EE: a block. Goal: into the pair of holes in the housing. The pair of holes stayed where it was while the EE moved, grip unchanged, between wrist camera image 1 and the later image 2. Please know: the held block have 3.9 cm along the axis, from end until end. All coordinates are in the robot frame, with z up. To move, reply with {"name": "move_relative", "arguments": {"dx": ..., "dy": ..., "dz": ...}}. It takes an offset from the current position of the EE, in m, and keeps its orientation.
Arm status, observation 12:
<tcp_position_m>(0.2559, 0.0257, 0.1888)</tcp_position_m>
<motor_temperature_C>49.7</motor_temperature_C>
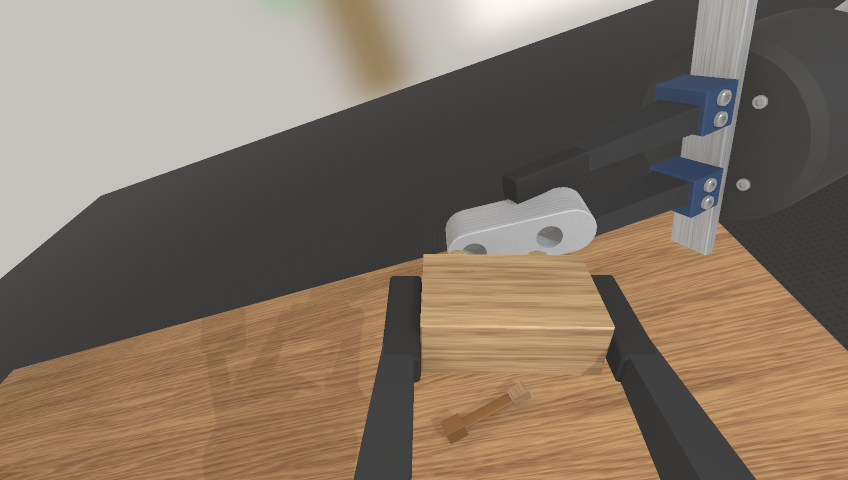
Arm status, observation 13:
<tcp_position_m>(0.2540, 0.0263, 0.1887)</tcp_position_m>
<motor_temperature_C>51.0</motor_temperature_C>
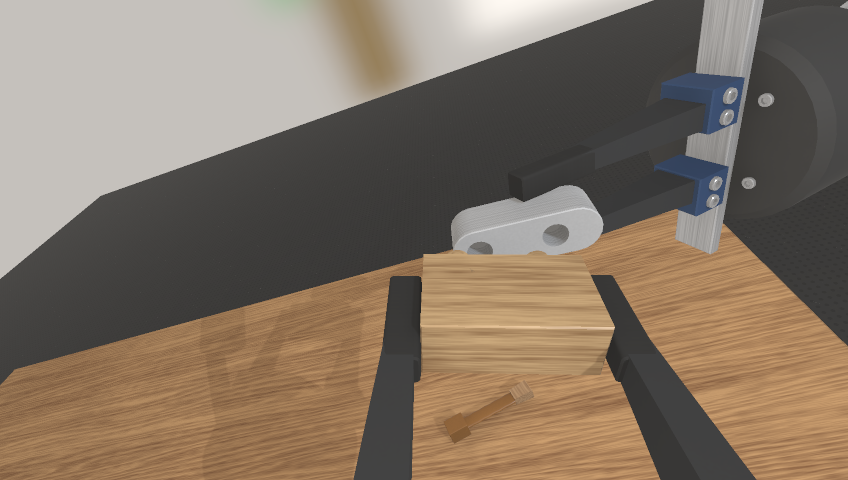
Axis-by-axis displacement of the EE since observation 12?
(-0.0019, 0.0006, -0.0001)
